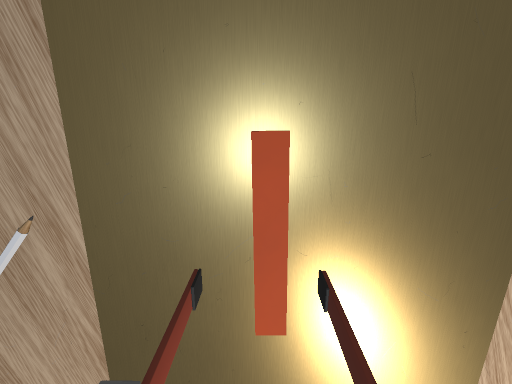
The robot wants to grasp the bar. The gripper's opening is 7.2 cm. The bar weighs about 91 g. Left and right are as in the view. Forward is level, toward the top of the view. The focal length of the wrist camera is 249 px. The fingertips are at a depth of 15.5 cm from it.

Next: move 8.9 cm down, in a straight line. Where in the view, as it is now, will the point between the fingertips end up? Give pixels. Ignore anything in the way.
(260, 224)

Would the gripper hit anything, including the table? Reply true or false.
true
